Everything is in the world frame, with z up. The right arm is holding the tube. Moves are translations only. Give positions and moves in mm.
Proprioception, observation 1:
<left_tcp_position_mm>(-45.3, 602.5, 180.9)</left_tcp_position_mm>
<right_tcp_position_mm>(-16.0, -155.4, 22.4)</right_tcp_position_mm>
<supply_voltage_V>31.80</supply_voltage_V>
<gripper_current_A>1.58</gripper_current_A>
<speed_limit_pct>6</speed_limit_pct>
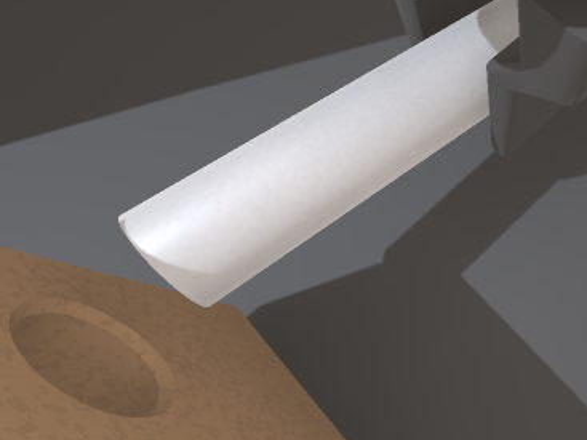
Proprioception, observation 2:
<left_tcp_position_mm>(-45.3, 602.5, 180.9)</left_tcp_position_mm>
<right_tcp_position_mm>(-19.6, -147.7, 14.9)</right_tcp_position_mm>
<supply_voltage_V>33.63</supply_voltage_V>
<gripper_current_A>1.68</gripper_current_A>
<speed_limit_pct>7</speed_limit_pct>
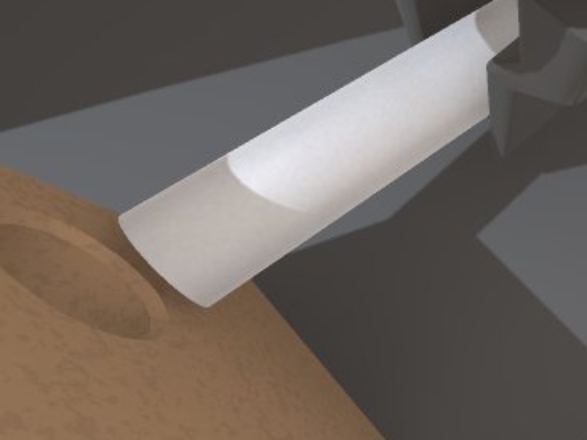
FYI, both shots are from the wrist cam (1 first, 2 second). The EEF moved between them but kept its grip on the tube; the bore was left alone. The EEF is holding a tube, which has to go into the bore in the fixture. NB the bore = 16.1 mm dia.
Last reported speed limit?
7%
